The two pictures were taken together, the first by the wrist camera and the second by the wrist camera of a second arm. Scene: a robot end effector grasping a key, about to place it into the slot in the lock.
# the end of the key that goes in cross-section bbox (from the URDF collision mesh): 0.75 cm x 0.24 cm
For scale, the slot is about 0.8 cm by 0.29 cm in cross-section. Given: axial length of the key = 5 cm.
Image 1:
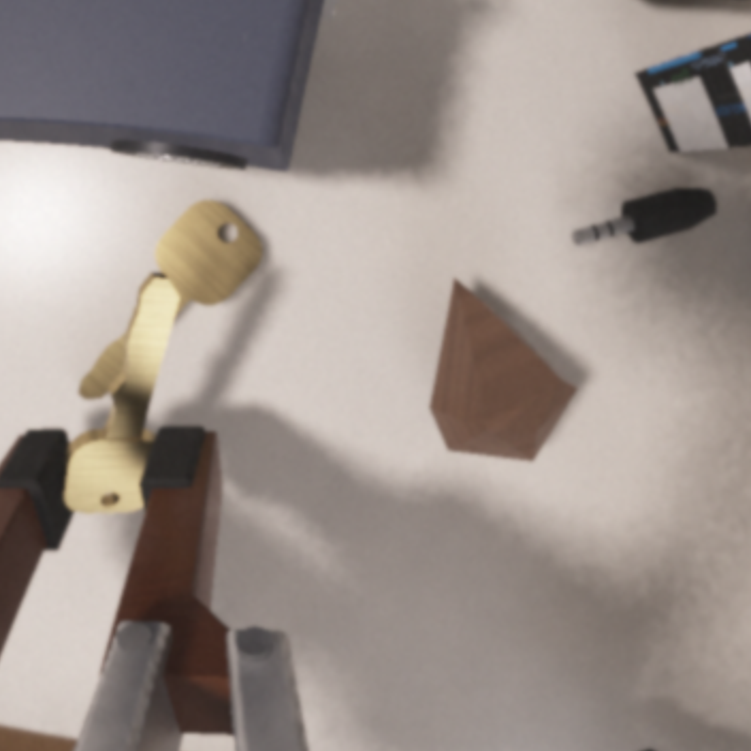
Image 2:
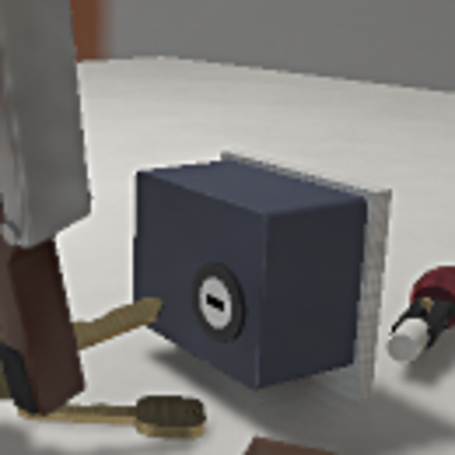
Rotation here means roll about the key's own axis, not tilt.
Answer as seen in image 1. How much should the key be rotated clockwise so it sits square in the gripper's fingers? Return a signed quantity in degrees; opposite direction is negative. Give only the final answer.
27

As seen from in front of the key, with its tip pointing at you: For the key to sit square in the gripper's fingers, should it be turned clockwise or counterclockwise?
clockwise

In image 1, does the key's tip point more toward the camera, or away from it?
toward

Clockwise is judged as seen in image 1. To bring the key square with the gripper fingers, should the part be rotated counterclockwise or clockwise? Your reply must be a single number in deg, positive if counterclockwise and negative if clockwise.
-27
